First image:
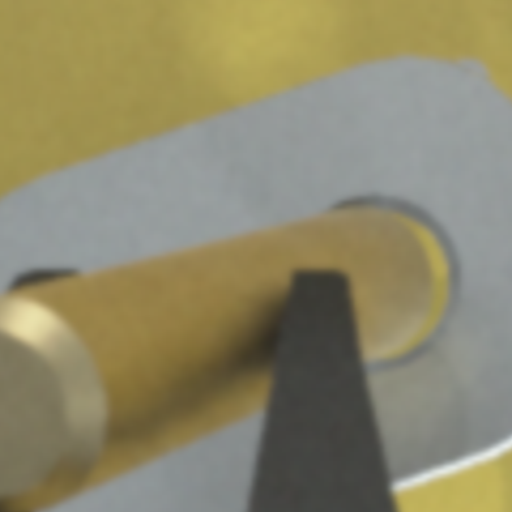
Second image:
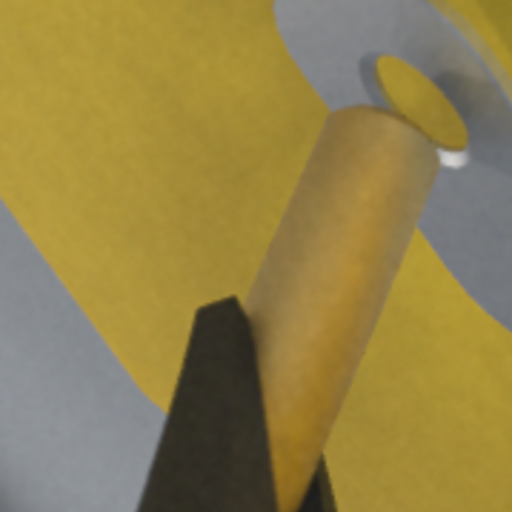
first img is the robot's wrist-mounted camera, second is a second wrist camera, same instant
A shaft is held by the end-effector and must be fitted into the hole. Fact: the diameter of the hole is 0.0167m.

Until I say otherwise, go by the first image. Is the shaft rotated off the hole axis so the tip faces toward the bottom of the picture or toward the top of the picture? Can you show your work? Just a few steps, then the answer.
Tip at (370, 278)
50 mm back along its center line: (120, 367)
If it were straight, that would be at (252, 182)
The difference has a component of 176.8 px toward the bottom of the picture
At about 12.34 px/mm, that's 176.8 / 12.34 = 14.3 mm
Its back end leans asin(14.3 / 50) = 17° that way, so its tip points toward the top of the picture
=> up

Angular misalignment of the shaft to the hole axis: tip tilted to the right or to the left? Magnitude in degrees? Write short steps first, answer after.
Tip at (370, 278)
50 mm back along its center line: (120, 367)
If it were straight, that would be at (252, 182)
The difference has a component of 135.8 px to the left
At about 12.26 px/mm, that's 135.8 / 12.26 = 11.1 mm
Its back end leans asin(11.1 / 50) = 13° that way, so its tip points to the right
=> 13 degrees right

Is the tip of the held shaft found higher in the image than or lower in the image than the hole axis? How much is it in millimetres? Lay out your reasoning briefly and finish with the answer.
Tip at (370, 278), hole at (372, 283)
Gap along the axis ≈ 5.2 mm
Pushed straight in, it lands at (379, 286)
Its miss has a component of 3.3 px toward the bottom of the picture
Scale that way ≈ 9.03 px/mm
Offset = 3.3 / 9.03 = 0.4 mm
=> 0.4 mm lower

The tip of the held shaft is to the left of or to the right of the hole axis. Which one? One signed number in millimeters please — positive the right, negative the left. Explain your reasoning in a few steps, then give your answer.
Tip at (370, 278), hole at (372, 283)
Gap along the axis ≈ 5.2 mm
Pushed straight in, it lands at (379, 286)
Its miss has a component of 6.9 px to the right
Scale that way ≈ 9.02 px/mm
Offset = 6.9 / 9.02 = 0.8 mm
=> 0.8
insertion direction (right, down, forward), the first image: [0.07, 0.20, 0.98]
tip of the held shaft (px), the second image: (388, 131)
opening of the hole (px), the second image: (414, 109)
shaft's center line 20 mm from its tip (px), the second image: (331, 263)
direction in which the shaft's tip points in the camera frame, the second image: [0.41, -0.90, 0.14]
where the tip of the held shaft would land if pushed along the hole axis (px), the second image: (414, 106)
